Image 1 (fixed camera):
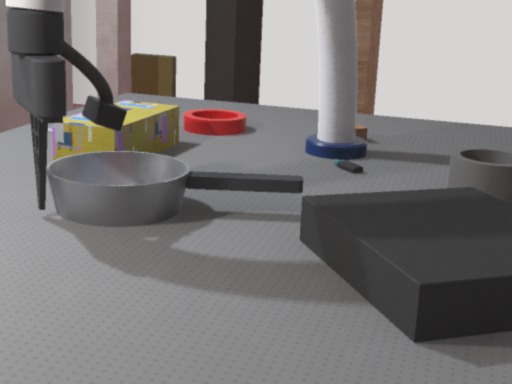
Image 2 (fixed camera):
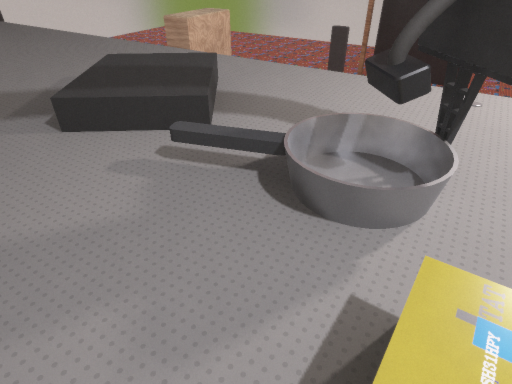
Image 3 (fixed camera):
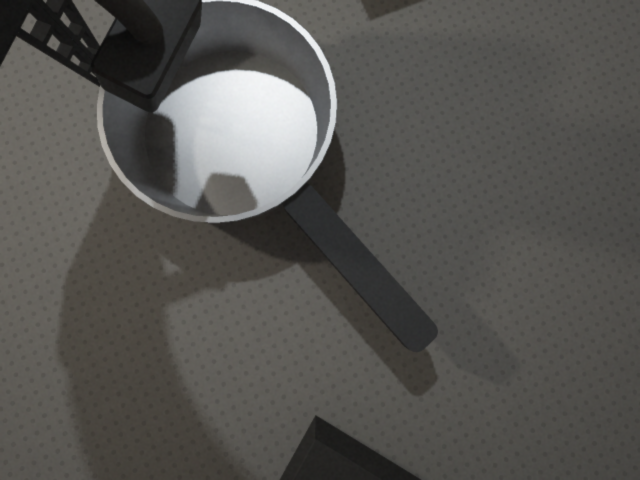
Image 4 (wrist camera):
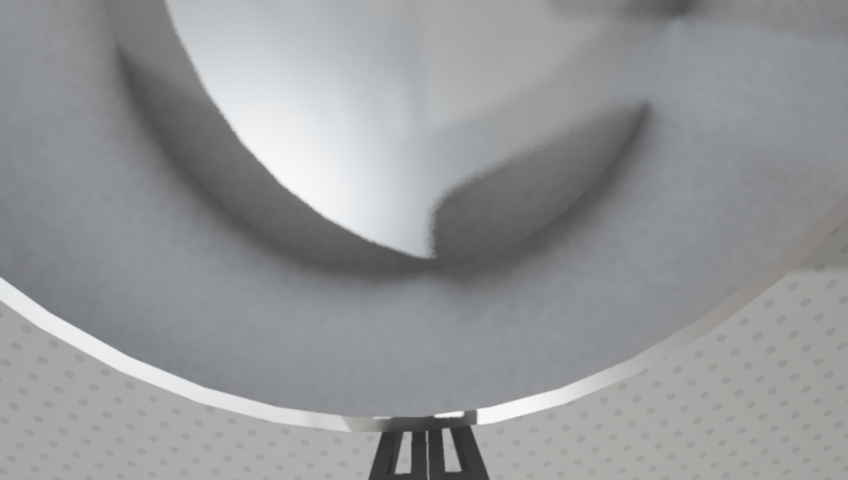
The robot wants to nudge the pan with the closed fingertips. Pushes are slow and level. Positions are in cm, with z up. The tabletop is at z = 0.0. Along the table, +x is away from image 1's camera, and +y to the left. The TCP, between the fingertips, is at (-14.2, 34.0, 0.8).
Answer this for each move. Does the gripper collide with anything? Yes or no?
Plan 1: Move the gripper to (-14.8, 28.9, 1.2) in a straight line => Yes
